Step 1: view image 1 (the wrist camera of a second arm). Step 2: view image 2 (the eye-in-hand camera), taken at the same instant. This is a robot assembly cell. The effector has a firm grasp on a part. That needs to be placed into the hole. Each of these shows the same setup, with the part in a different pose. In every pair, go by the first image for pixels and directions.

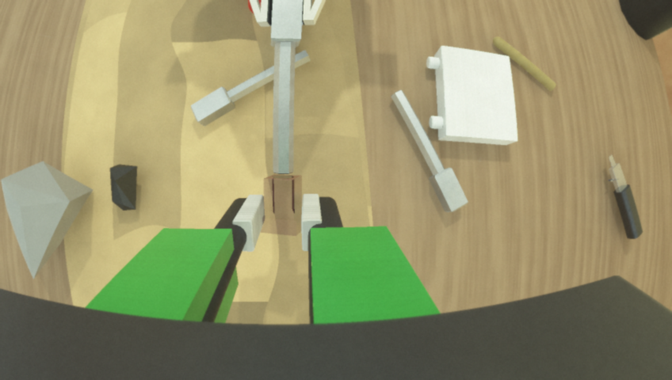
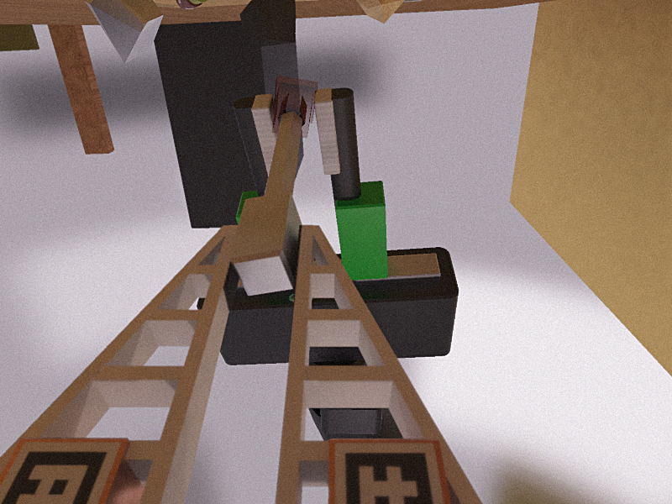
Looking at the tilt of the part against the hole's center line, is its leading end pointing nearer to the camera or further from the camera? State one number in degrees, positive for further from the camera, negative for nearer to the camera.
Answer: 0.0

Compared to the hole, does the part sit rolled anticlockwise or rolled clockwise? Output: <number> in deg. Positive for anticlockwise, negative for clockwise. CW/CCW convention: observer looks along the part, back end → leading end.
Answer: 22.1

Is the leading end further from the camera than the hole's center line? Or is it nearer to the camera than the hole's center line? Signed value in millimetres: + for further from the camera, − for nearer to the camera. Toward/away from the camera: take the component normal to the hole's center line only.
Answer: 1
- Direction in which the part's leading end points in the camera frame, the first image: [-0.02, 0.98, 0.18]
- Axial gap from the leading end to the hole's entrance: 2 mm

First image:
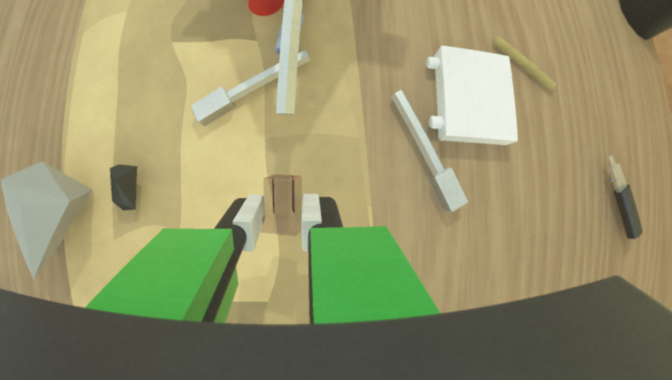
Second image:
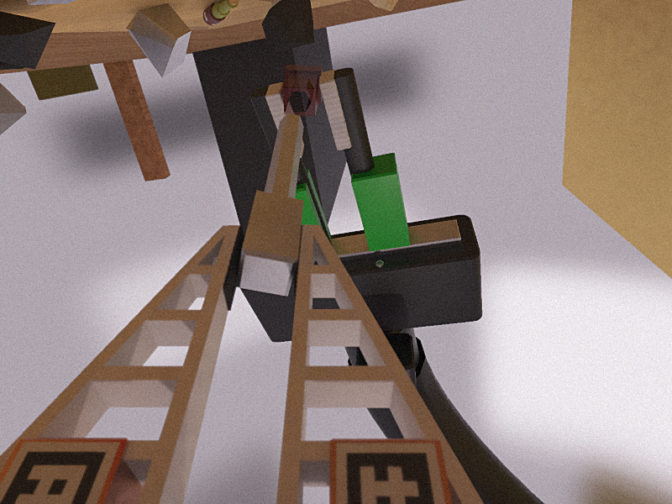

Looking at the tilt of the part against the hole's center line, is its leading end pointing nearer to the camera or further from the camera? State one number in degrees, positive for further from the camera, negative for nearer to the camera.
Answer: 1.0

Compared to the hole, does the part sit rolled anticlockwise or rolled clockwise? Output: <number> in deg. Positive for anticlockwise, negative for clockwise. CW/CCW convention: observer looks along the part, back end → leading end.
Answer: -13.1

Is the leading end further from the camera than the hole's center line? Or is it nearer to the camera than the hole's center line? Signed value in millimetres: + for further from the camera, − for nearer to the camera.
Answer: 2
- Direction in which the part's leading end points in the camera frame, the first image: [-0.06, 0.98, 0.19]
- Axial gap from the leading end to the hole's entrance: 28 mm

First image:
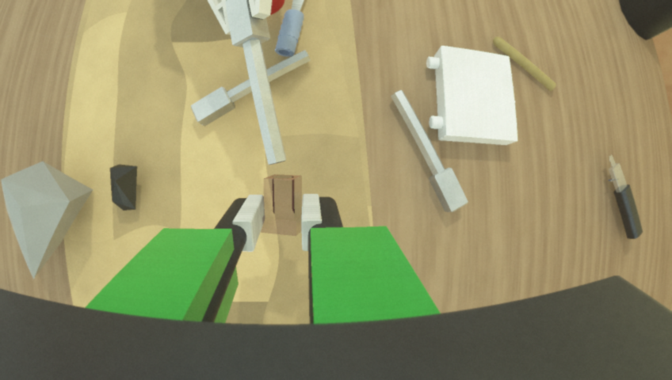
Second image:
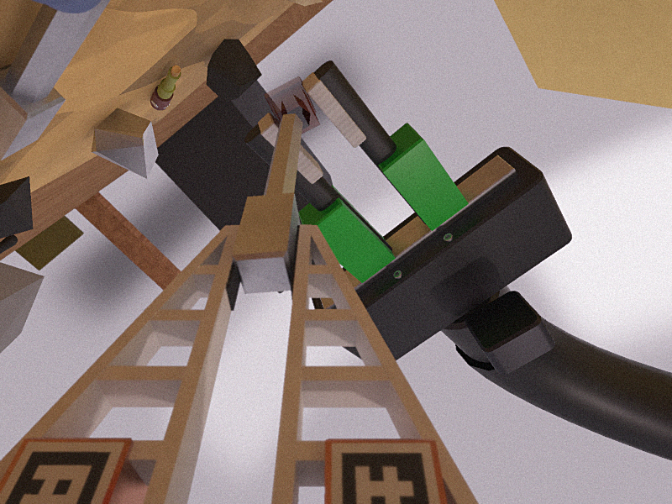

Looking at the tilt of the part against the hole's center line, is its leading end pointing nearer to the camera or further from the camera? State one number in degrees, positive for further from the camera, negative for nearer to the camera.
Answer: -5.6

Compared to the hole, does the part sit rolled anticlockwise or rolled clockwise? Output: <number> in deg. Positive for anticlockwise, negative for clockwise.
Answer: -16.6

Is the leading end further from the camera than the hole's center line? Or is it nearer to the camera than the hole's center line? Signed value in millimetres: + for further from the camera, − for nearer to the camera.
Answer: 3
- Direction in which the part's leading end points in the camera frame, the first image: [0.22, 0.97, 0.13]
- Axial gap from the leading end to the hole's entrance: 6 mm
